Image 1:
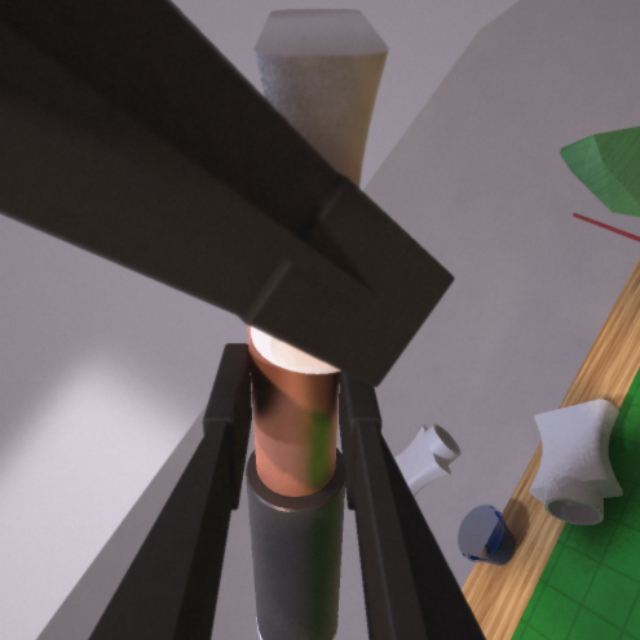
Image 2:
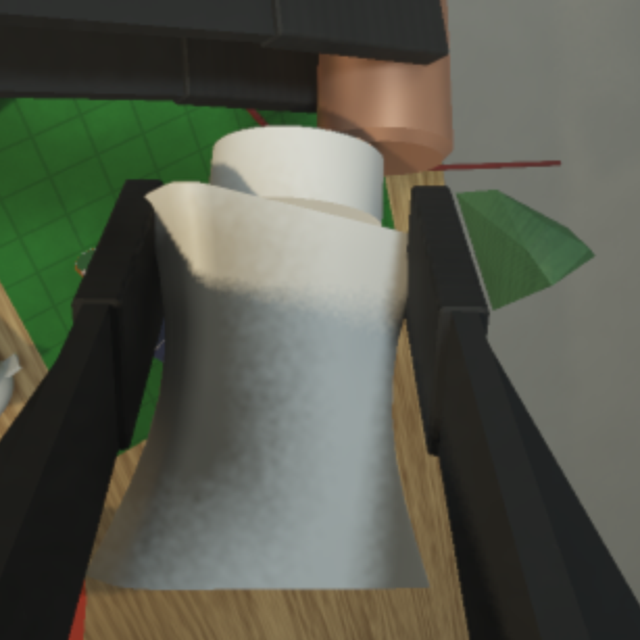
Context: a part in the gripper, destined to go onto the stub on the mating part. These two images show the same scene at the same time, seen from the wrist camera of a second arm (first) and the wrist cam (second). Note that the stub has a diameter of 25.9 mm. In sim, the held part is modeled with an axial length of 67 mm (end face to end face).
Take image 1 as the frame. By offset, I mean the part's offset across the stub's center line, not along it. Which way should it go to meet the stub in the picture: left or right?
Left

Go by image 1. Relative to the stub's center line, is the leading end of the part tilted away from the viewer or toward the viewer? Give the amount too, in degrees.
away, 2.9 degrees

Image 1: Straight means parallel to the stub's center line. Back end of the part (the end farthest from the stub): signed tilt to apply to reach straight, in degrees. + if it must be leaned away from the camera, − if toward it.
2.9°

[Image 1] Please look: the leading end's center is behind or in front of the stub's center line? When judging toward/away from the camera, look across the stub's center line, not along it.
in front

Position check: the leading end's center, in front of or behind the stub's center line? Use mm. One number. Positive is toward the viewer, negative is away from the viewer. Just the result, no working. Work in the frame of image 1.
15.7

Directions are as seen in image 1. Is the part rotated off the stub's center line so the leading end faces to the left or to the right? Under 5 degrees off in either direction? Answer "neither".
neither
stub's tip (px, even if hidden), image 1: (294, 298)
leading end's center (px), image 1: (316, 329)
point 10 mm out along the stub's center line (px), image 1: (294, 266)
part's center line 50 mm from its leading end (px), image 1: (317, 123)
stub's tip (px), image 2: (384, 159)
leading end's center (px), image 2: (298, 156)
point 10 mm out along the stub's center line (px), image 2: (385, 211)
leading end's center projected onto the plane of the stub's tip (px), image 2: (298, 150)
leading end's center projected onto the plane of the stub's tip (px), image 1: (316, 333)

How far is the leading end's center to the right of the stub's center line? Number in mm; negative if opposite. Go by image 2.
-16.1

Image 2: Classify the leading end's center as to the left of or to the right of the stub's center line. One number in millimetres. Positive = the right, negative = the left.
-16.1
